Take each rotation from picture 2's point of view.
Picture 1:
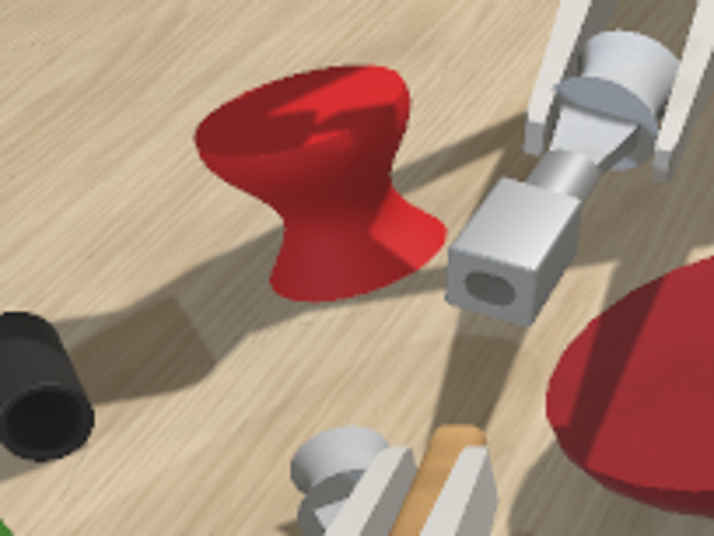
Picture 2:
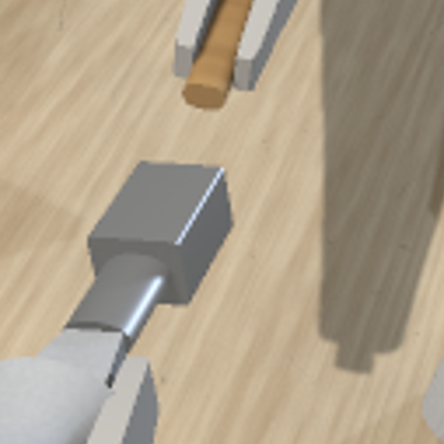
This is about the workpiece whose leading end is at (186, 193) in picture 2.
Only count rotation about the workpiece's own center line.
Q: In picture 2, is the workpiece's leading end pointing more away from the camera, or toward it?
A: Away
